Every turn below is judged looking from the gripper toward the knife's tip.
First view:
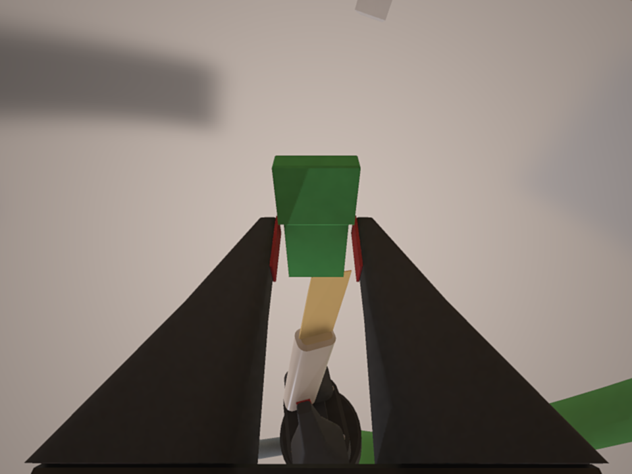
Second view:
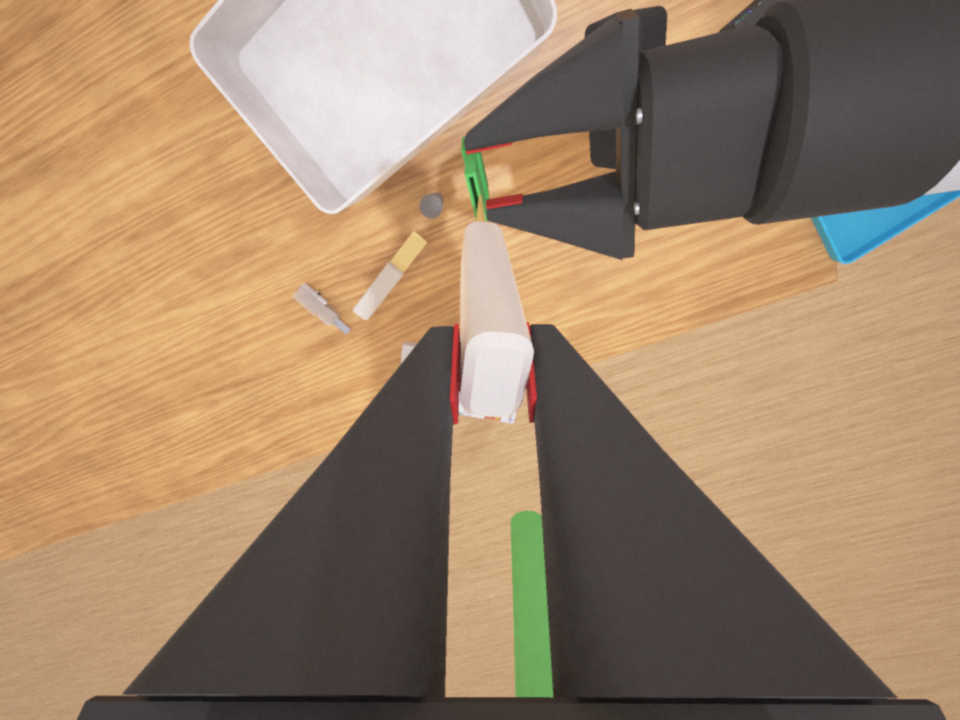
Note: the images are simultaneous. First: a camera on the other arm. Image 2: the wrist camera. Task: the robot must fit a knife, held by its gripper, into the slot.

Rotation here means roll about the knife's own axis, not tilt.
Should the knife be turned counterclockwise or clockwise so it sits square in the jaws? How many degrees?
9° counterclockwise
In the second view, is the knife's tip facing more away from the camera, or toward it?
Away
